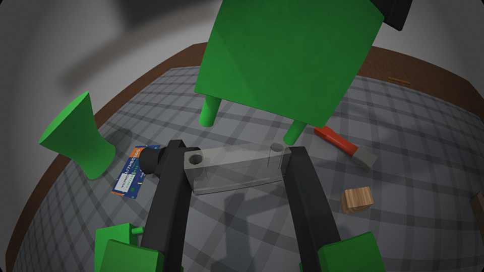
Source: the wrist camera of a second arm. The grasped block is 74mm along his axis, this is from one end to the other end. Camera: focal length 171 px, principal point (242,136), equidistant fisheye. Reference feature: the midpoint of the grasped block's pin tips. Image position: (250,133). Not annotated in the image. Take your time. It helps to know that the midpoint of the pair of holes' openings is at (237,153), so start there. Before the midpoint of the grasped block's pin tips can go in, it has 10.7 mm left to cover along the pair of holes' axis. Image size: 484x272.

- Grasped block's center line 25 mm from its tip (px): (275,83)
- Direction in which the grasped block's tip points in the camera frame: [-0.35, 0.75, 0.56]
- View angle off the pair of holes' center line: 45.4°
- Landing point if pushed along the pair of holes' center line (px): (249,150)
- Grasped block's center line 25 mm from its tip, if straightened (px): (252,80)
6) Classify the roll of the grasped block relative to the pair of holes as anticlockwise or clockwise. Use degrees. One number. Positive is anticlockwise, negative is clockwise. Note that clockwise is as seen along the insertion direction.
-5.3
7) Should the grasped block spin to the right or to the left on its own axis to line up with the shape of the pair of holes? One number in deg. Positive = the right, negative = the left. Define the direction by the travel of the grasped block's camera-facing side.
5.3
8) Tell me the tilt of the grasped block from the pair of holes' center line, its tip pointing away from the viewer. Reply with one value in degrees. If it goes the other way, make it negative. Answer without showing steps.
-2.6
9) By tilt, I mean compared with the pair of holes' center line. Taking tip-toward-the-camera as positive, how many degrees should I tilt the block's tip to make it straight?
-2.6 degrees
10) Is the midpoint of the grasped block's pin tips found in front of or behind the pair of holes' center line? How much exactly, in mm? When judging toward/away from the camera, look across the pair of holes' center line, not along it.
1.6 mm behind
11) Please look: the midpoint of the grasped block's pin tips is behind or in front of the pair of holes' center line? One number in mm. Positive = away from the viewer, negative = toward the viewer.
1.6
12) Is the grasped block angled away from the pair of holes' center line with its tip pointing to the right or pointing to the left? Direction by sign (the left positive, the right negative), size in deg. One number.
20.2
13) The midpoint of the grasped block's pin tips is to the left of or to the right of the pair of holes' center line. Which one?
Right
